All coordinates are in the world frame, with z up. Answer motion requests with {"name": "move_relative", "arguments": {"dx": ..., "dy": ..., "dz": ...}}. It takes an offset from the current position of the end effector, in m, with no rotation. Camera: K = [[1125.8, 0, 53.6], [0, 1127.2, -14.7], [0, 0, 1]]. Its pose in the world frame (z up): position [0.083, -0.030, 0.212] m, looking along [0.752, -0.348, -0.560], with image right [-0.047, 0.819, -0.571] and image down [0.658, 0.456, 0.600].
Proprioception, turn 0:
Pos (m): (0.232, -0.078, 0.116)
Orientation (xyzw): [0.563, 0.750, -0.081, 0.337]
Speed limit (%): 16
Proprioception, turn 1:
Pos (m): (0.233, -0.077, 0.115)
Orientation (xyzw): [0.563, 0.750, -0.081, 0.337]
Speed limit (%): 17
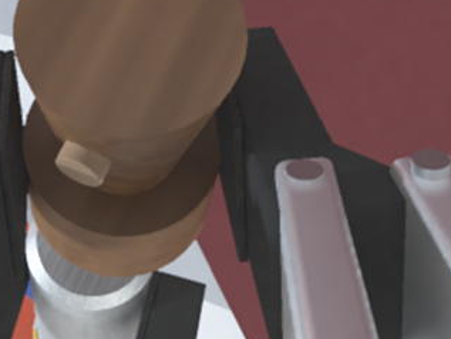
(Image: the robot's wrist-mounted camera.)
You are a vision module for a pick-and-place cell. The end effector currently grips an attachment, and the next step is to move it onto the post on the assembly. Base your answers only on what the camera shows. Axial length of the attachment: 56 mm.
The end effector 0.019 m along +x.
{"name": "move_relative", "arguments": {"dx": 0.019, "dy": 0.000, "dz": 0.000}}
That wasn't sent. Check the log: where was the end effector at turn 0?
(0.232, -0.078, 0.116)
